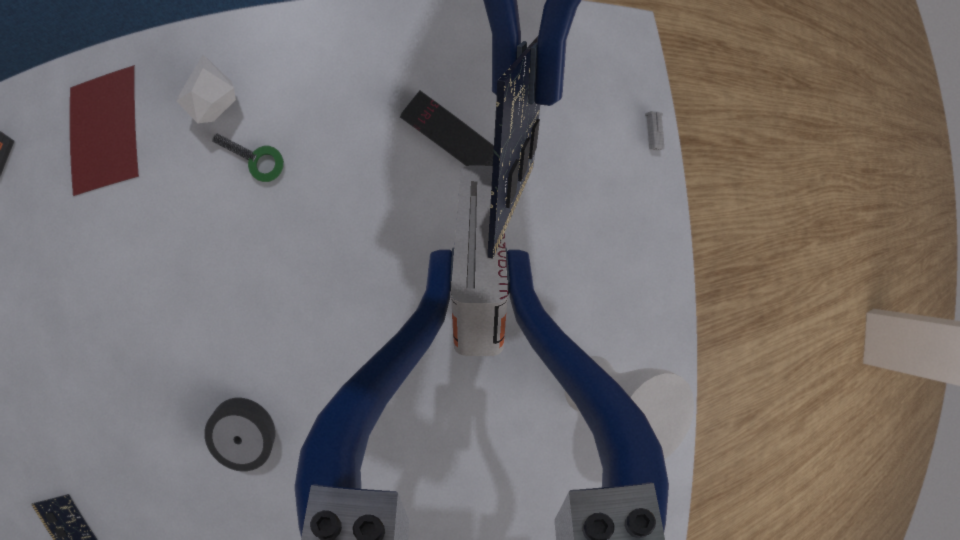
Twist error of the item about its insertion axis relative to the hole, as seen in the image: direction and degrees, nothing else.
clockwise 17°
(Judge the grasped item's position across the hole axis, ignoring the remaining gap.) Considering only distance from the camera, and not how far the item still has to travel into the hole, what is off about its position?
It is too far from the camera
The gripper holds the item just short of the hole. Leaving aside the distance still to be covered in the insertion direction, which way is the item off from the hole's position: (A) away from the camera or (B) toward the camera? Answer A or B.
A
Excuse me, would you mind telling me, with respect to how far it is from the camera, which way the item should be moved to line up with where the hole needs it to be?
Nearer the camera
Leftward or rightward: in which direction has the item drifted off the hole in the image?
Rightward
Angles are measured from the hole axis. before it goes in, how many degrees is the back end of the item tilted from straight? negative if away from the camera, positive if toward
+2°
